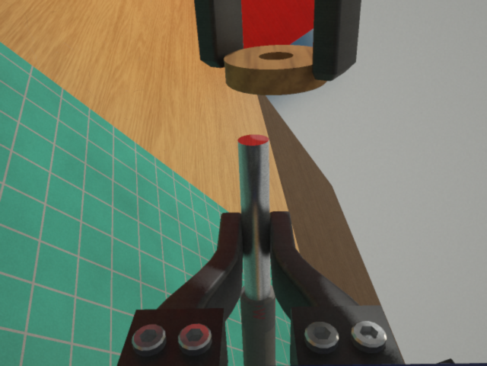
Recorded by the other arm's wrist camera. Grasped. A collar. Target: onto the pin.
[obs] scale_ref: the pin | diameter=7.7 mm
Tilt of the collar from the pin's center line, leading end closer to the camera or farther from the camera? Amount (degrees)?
3° farther

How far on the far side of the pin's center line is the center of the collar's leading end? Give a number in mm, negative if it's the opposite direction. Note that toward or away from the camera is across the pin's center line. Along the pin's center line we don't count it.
9.2

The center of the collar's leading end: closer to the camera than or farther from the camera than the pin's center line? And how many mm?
9.2 mm farther

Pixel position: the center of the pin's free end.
[253, 139]

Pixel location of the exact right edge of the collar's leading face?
[327, 77]

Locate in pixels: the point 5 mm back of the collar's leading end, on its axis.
[276, 59]

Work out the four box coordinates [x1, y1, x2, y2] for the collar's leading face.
[225, 67, 327, 95]

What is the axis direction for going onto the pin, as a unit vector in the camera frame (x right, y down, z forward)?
[0.04, 0.89, 0.45]

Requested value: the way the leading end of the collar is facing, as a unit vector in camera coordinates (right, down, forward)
[0.05, 0.87, 0.50]

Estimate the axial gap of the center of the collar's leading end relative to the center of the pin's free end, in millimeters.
12.3

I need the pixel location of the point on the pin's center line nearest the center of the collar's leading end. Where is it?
[251, 89]

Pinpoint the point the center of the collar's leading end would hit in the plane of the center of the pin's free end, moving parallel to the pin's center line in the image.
[276, 126]
